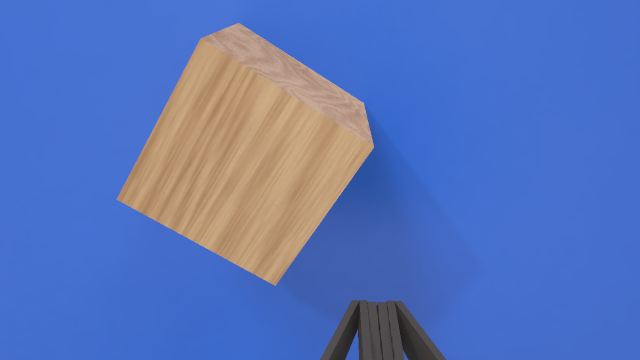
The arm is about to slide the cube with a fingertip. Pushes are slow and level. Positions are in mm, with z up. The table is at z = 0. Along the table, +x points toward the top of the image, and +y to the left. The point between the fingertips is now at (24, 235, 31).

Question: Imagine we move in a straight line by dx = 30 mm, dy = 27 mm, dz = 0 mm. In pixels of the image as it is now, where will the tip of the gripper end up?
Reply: (245, 188)

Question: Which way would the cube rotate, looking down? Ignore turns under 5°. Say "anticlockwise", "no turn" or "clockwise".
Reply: clockwise

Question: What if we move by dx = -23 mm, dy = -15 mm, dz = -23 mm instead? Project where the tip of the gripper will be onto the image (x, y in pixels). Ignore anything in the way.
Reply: (420, 332)

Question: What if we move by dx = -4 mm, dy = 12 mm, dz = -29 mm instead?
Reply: (325, 260)
